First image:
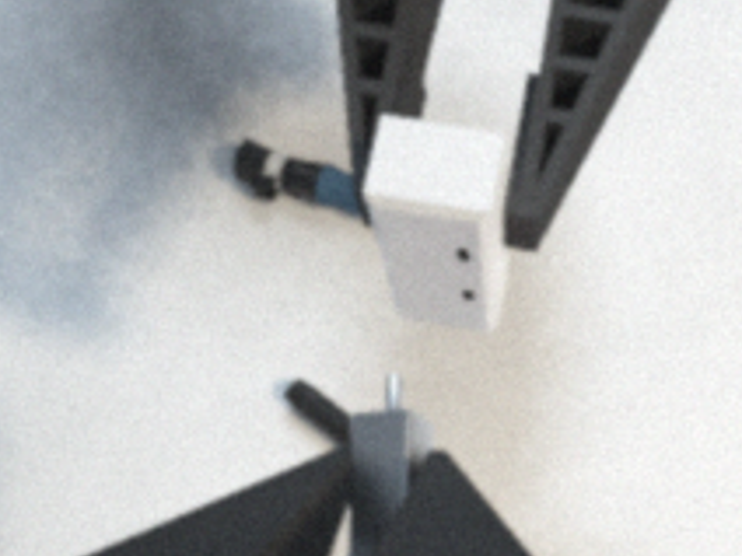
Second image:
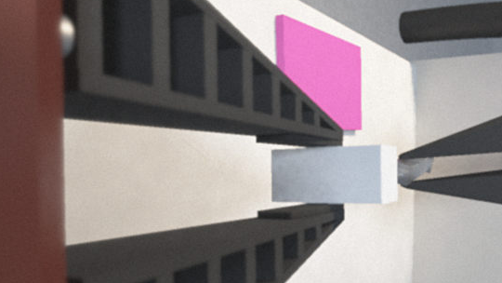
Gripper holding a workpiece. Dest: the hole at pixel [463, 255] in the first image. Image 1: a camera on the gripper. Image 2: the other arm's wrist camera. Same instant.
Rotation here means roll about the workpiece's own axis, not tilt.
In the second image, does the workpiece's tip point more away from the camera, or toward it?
toward
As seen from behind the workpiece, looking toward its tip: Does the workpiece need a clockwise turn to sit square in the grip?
yes
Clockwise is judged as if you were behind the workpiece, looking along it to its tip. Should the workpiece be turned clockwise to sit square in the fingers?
yes
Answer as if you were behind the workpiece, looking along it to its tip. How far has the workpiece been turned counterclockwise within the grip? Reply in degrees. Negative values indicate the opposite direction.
17.6
